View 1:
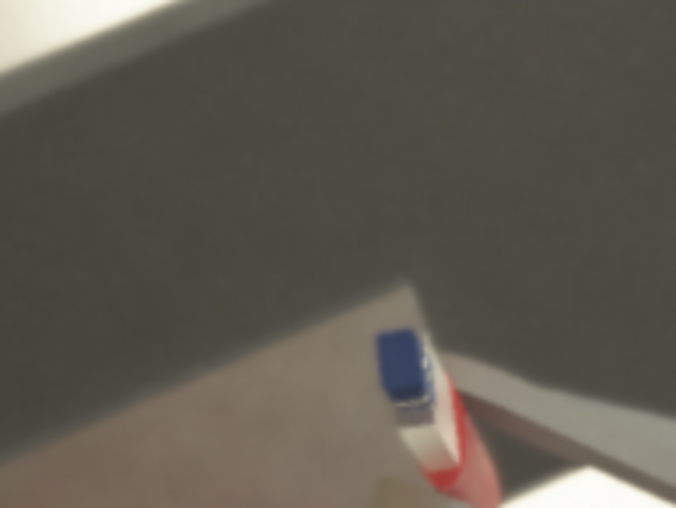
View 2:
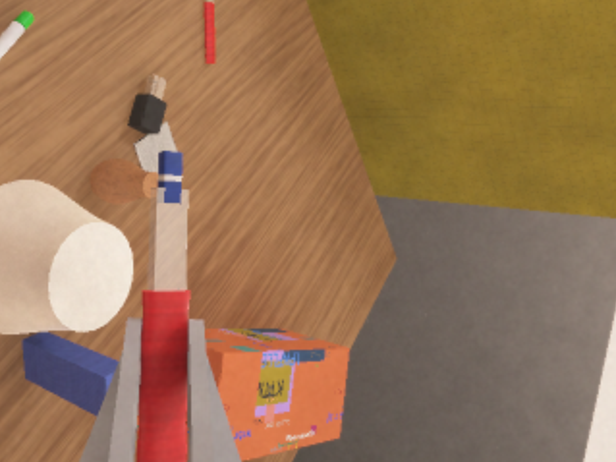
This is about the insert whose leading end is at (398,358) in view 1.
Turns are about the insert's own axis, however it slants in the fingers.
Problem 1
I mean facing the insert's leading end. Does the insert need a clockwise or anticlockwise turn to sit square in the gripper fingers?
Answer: clockwise
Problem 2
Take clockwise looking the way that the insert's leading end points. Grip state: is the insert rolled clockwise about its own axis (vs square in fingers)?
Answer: yes
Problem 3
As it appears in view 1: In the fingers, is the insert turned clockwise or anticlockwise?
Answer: anticlockwise
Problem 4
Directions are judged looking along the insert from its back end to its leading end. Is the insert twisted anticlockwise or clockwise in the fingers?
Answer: clockwise
